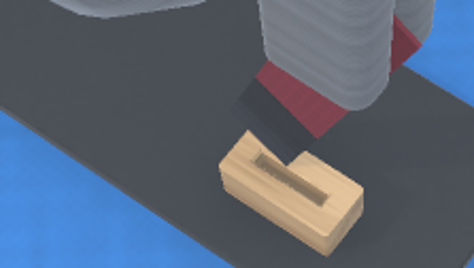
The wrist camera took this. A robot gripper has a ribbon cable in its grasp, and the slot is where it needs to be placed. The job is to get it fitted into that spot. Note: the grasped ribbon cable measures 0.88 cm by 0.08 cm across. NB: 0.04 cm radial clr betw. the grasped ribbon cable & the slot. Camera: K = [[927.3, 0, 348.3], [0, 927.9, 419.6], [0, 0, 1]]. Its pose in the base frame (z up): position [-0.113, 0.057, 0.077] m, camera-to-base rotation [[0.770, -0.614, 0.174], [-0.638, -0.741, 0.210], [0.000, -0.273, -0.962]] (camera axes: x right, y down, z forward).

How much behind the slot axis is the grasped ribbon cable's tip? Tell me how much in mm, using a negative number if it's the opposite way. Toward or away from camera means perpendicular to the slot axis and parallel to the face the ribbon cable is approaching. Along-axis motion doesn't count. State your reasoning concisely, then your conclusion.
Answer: Tip at (260, 136), slot at (290, 177)
Gap along the axis ≈ 2.1 mm
Pushed straight in, it lands at (261, 147)
Its miss has a component of 34.1 px away from the viewer
Scale that way ≈ 7.7 px/mm
Offset = 34.1 / 7.7 = 4.4 mm
=> 4.4
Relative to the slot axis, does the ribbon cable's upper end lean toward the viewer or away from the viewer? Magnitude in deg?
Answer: Toward, 17 degrees
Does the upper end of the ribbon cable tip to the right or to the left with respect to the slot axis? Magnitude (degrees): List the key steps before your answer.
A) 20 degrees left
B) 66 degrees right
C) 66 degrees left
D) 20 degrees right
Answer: Tip at (260, 136)
10 mm back along its center line: (287, 107)
If it were straight, that would be at (251, 81)
The difference has a component of 33.0 px to the right
At about 9.68 px/mm, that's 33.0 / 9.68 = 3.4 mm
Its upper end leans asin(3.4 / 10) = 20° that way, so its tip points to the left
=> D
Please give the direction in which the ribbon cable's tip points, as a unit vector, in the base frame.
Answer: [-0.14, 0.42, -0.90]
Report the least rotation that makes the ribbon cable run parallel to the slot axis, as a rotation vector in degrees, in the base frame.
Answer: [-25, -9, 0]
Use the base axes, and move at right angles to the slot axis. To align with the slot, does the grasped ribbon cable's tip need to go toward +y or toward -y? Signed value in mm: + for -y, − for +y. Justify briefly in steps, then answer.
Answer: Move to the right ≈ 2.8 mm, along [0.85, -0.52, 0.00]
Move away from the viewer ≈ -4.4 mm, along [0.52, 0.85, 0.00]
y: 2.8 × -0.52 + -4.4 × 0.85 = -5.2 mm
=> 5.2
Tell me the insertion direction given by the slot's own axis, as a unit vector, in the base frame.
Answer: [0.00, 0.00, -1.00]
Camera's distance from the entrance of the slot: 11.0 cm
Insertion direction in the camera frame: [0.00, 0.27, 0.96]
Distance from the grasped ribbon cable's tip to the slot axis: 5.3 mm
